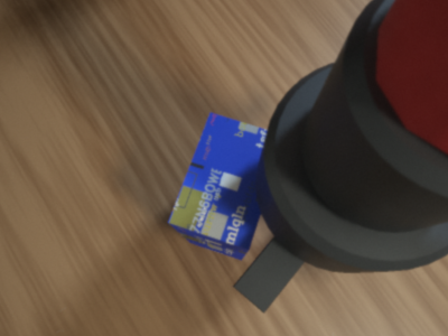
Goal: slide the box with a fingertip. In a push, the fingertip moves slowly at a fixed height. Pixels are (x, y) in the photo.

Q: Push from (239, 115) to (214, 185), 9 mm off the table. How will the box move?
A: It slides, and turns counterclockwise by about 40° (seen from above).

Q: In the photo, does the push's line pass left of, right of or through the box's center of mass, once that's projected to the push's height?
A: Left of it

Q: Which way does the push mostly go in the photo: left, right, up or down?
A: down
